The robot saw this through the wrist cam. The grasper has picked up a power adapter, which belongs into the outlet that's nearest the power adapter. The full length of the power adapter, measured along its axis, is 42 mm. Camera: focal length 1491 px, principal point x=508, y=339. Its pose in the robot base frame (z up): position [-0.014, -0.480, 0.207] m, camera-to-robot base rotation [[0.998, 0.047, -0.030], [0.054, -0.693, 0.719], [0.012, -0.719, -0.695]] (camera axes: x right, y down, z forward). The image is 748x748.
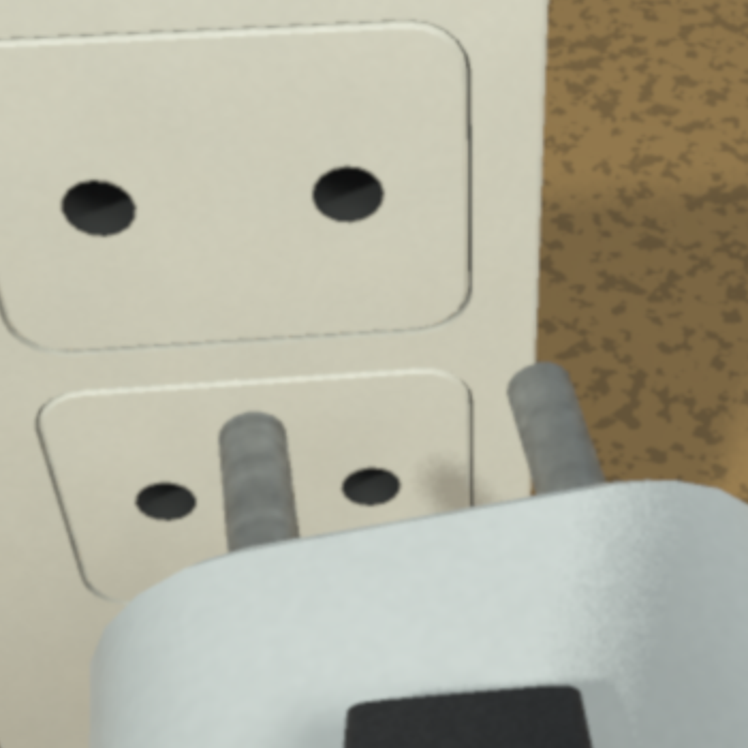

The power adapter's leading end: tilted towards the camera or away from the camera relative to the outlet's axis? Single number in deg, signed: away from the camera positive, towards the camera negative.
3.1

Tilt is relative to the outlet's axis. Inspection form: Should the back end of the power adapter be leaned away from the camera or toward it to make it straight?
The back end should be leaned 3.1° away from the camera.

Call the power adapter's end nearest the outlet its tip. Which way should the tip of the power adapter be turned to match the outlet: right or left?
Right

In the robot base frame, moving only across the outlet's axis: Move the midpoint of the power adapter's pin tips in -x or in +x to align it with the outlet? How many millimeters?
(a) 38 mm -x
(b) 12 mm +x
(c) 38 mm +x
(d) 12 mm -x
d

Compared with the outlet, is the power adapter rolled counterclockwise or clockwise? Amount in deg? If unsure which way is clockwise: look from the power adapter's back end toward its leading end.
2.7 deg counterclockwise

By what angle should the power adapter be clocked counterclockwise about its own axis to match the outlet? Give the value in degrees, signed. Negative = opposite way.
-2.7

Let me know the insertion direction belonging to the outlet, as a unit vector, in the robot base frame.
[-0.16, 0.99, 0.00]

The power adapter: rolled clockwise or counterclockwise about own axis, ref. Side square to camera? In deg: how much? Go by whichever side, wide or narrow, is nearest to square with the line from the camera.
3.4 deg clockwise

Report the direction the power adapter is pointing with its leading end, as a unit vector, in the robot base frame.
[-0.25, 0.97, -0.05]

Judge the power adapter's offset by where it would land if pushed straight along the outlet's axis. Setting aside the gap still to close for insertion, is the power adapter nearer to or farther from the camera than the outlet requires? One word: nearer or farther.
nearer

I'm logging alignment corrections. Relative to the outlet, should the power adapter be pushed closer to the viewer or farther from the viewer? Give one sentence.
It should be pushed farther from the viewer.

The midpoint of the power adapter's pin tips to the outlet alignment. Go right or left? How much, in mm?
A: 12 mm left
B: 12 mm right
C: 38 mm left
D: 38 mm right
A

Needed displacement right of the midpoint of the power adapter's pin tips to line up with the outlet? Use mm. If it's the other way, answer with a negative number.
-12

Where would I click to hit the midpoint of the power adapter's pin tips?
x=396, y=406

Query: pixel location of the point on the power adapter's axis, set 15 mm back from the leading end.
x=433, y=580

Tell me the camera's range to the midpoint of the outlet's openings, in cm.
11.7 cm

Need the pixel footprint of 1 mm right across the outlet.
13.2

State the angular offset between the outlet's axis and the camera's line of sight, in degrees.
38.7

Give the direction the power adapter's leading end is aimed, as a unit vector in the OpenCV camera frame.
[-0.20, -0.65, 0.73]

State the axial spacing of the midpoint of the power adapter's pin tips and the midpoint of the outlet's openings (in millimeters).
24

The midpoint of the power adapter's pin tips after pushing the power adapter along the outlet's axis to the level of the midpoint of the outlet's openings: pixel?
x=380, y=182

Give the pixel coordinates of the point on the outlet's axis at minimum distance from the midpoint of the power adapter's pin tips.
x=213, y=428
